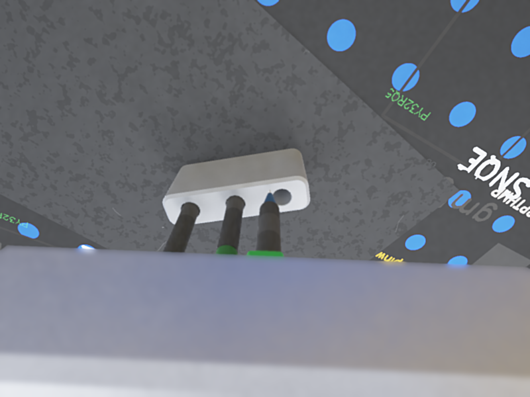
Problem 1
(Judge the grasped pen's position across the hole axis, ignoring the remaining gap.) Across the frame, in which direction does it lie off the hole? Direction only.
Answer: left
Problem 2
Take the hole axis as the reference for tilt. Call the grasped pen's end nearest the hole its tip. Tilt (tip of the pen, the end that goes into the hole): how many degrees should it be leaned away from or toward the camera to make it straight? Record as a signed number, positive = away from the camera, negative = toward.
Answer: -6°
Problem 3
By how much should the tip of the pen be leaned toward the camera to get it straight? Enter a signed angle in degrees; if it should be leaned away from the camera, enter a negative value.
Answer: 6°
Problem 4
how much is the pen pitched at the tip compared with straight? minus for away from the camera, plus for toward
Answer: -6°
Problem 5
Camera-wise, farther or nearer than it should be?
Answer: Nearer
